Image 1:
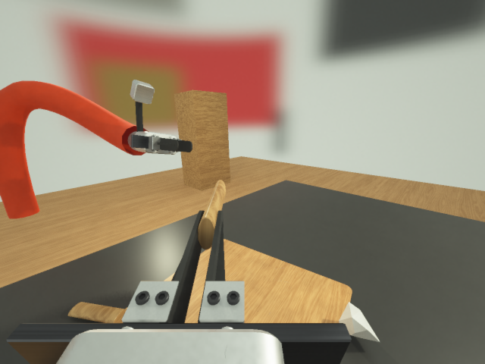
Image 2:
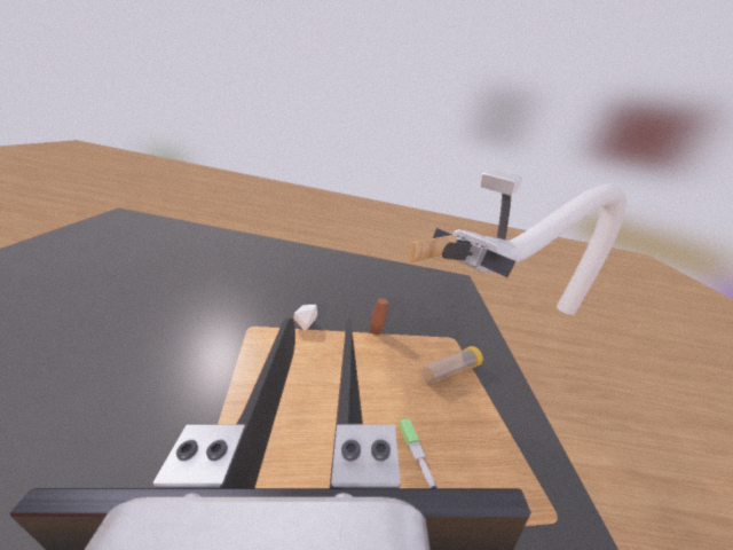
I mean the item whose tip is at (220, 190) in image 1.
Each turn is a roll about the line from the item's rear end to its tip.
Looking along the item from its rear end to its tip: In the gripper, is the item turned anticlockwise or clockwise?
clockwise
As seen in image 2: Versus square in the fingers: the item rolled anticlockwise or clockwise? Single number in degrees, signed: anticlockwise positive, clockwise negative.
5
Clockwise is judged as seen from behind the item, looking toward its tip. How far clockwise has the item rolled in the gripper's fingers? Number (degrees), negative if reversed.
5
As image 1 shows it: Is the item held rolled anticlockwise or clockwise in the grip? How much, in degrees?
clockwise, 5°
